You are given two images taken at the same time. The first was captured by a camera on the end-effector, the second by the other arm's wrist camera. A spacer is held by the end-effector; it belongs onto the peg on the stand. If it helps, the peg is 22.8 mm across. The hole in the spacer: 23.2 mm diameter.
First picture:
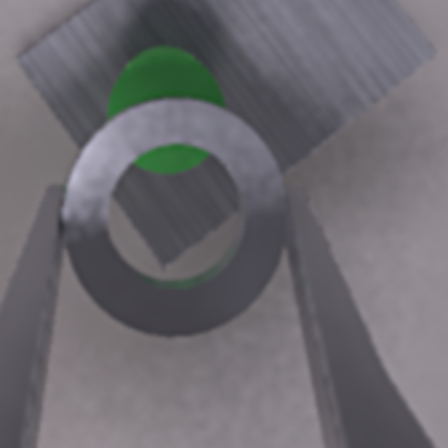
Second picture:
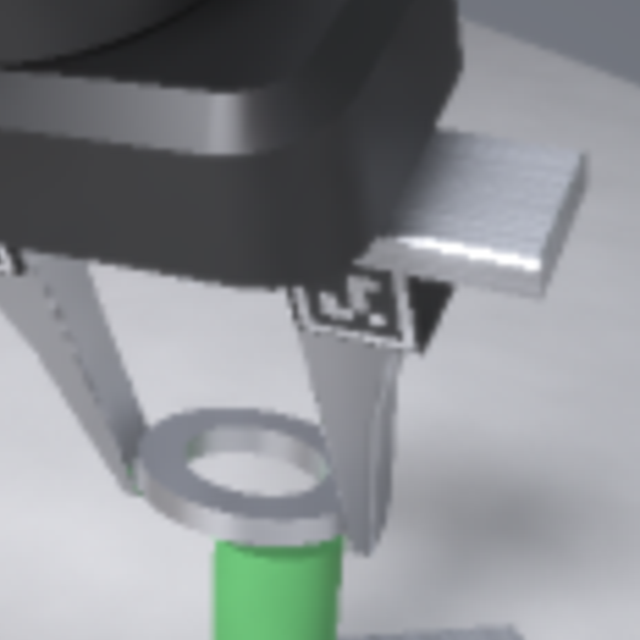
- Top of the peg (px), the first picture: (166, 112)
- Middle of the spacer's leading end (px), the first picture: (173, 208)
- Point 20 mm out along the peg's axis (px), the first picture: (168, 125)
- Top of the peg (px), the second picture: (279, 528)
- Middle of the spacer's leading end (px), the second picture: (251, 486)
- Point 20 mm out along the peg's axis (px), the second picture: (285, 423)
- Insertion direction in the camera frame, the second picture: [-0.05, 0.88, 0.48]
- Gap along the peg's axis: 0.015 m
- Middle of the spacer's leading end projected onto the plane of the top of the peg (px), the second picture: (248, 565)
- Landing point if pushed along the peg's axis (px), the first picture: (171, 191)
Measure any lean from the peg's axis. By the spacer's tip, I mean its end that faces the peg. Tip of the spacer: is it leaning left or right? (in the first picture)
Left.
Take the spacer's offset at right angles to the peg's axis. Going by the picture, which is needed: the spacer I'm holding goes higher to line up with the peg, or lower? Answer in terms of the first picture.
higher
